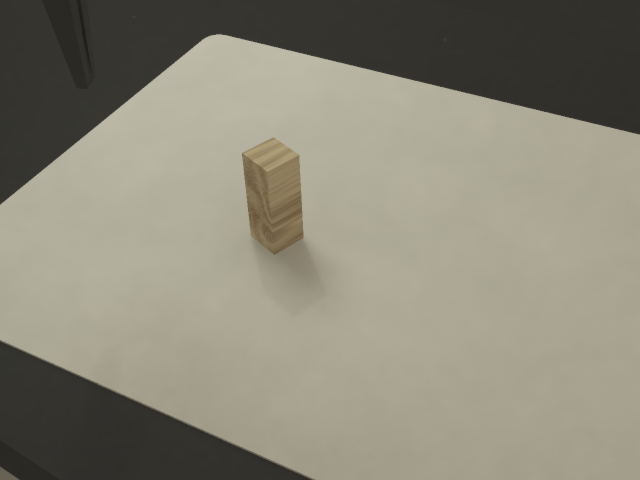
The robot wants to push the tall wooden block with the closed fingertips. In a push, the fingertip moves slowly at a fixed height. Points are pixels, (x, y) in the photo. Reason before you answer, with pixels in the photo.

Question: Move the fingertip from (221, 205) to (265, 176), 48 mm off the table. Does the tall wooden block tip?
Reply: Center of mass: (273, 197)
The push is 48 mm up, and the edge of the base is 11 mm past the center of mass.
Tipping takes table friction over about 0.2, and most tables have more.
Answer: Yes.
